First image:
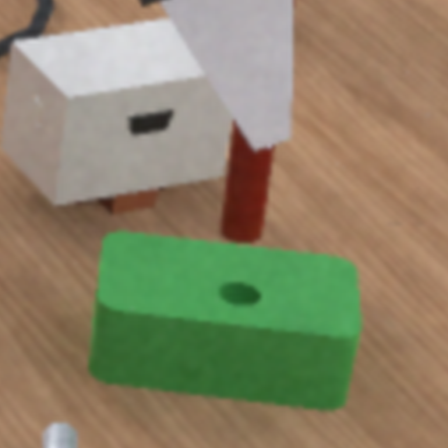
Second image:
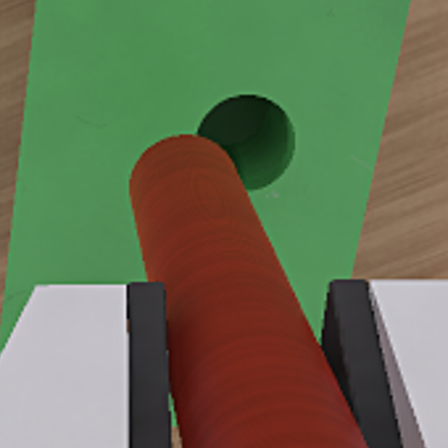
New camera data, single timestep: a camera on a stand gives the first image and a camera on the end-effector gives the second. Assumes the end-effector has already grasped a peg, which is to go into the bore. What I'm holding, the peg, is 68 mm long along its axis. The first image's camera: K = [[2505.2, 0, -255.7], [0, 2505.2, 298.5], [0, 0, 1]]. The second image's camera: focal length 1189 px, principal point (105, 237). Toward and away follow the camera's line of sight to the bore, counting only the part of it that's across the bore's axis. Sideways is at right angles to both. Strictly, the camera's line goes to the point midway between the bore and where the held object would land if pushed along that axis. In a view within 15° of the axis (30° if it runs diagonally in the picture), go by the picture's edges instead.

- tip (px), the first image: (241, 231)

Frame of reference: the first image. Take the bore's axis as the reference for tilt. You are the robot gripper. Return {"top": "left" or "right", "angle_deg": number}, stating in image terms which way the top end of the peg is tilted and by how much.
{"top": "left", "angle_deg": 1.8}

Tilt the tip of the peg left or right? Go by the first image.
Left
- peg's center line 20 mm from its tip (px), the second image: (214, 278)
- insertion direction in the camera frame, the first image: [-0.04, 0.84, 0.54]
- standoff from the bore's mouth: 12.3 mm

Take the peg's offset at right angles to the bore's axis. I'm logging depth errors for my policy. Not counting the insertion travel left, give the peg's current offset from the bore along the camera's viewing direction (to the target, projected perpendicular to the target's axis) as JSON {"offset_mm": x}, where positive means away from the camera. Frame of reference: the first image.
{"offset_mm": 6.8}

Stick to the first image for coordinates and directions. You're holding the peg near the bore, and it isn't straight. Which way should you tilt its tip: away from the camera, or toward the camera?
toward
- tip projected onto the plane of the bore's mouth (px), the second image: (173, 149)
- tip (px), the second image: (183, 186)
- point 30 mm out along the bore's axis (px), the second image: (296, 250)
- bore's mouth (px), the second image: (245, 143)
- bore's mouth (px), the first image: (239, 293)
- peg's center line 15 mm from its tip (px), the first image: (248, 176)
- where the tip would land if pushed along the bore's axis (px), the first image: (233, 277)

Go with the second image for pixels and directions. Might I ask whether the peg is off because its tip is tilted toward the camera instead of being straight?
Yes

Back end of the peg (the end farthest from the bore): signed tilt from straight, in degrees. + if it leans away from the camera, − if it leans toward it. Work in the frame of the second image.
2.8°
